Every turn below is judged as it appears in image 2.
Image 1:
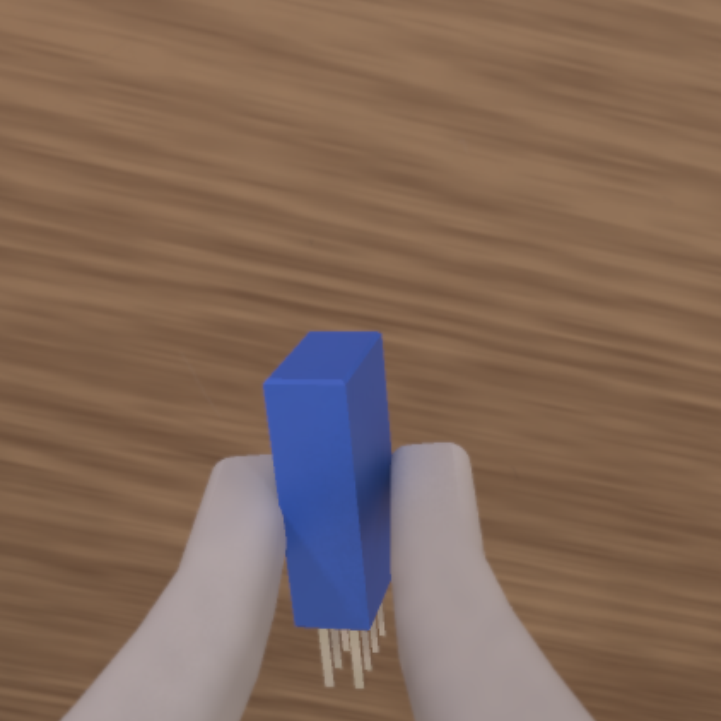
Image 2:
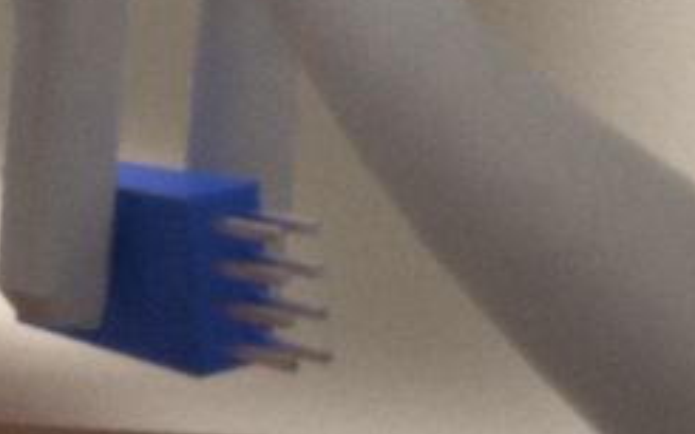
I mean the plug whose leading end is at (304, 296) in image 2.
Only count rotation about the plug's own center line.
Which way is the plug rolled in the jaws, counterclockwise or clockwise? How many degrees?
counterclockwise, 13 degrees
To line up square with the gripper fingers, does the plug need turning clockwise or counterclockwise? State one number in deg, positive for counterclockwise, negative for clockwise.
-13
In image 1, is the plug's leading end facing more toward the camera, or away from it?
away
